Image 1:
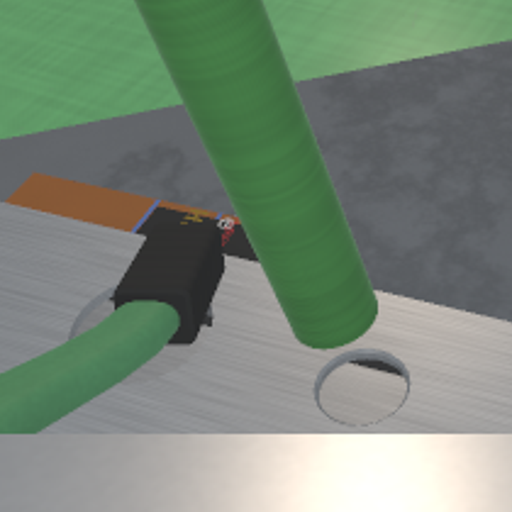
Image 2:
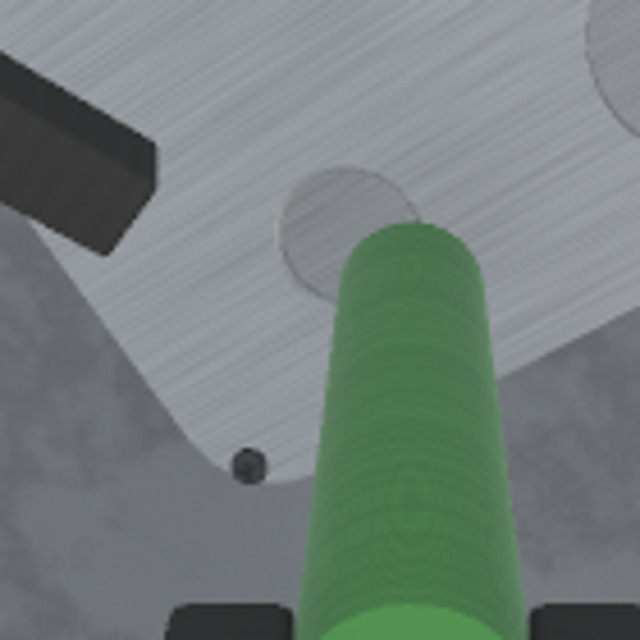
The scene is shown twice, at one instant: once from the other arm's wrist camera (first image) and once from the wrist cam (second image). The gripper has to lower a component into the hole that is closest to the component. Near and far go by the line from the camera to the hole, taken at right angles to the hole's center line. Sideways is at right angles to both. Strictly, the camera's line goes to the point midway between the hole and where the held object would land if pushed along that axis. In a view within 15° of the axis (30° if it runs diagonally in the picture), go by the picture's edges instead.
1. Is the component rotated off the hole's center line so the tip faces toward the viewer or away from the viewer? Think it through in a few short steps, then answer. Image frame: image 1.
If it were straight, the component would be seen about 43° from end-on
It's seen about 47° from end-on
Its back end leans 47 - 43 = 4° away from the viewer, so its tip points toward the viewer
Answer: toward
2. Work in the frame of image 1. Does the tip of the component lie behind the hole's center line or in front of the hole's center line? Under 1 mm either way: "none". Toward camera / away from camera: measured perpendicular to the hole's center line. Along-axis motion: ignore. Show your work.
Image 1: tip at (335,315), hole at (362,385)
Image 2: tip at (411,294), hole at (349,242)
Let g be the gap along the axis, d the offset away from image 1's camera, and s the offset to the right in image 1
s ≈ -2.6 mm
In image 1 it looks 14.2 mm out along the axis: 0.62 g + 0.78 d + 0.01 s = 14.2
In image 2 it looks 9.1 mm across the axis (right is positive): 1.0 d - 0.05 s = 9.1
Solving: g = 11.7 mm, d = 9.0 mm
Answer: behind
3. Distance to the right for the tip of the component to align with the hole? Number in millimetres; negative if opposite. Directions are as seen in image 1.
+2.6
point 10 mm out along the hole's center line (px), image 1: (356,353)
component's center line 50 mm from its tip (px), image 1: (243,103)
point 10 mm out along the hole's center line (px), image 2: (336,273)
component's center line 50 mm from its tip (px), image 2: (411,445)
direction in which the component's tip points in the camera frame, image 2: [0.00, -0.47, 0.88]
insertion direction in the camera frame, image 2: [0.13, -0.56, 0.82]
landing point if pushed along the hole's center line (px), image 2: (423,258)
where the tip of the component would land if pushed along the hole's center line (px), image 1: (342,353)
